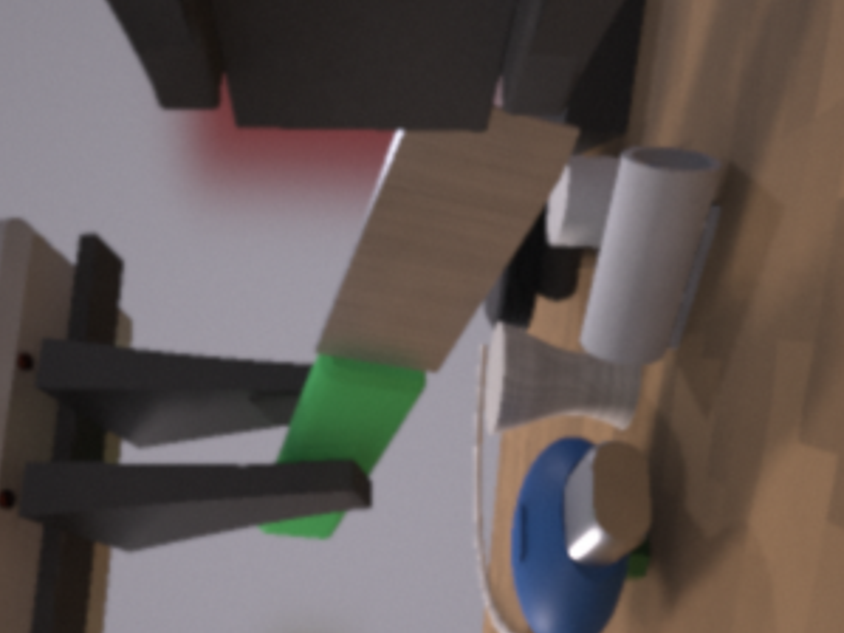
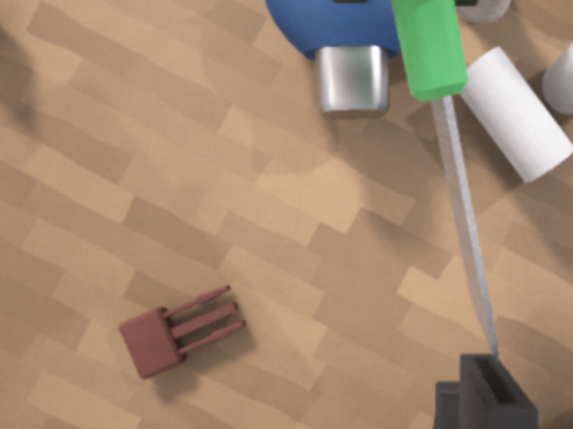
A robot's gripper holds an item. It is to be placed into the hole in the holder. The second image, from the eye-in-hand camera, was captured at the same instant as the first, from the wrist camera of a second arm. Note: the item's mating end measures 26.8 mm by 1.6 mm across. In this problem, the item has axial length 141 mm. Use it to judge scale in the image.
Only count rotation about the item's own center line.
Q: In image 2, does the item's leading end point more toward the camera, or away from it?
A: Away
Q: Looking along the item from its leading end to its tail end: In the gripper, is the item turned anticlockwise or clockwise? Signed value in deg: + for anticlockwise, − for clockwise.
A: -2
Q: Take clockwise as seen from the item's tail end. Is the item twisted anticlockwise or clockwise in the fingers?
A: Anticlockwise
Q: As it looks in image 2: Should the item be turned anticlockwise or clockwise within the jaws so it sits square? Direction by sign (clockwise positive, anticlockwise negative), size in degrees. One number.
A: 2
